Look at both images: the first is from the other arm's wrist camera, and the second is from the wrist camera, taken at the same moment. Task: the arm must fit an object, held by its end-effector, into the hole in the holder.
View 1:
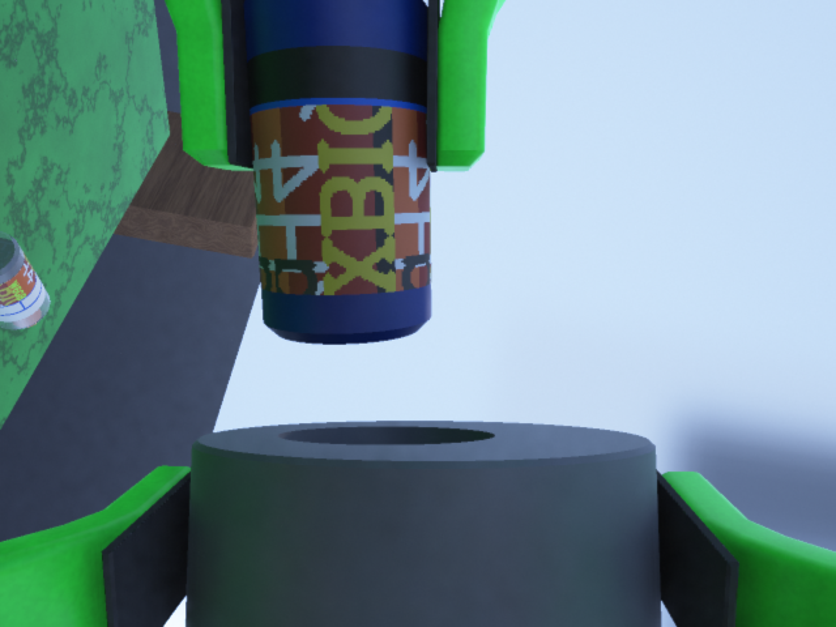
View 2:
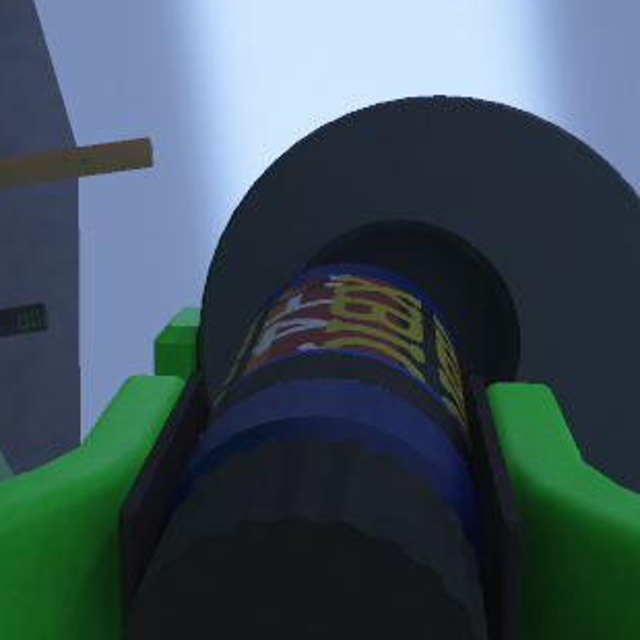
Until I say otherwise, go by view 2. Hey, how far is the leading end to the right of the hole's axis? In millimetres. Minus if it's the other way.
-6.3
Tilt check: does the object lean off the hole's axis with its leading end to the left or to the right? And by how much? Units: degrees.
0.6 degrees right
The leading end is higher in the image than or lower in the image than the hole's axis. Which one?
lower
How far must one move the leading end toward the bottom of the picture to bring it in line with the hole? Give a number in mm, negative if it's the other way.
-1.8
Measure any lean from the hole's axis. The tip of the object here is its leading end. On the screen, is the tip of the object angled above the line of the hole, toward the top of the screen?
Yes
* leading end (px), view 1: [348, 329]
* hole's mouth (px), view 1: [387, 434]
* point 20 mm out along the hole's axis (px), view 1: [388, 311]
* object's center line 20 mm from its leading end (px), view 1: [344, 203]
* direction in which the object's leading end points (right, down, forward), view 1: [0.01, 0.98, 0.18]
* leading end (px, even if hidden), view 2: [350, 360]
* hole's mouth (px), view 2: [399, 339]
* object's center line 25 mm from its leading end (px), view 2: [338, 446]
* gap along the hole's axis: 16.9 mm
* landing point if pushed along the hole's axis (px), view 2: [356, 351]
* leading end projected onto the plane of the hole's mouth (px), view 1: [347, 434]
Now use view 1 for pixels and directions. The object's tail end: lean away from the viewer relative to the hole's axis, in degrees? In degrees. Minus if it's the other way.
-15.8
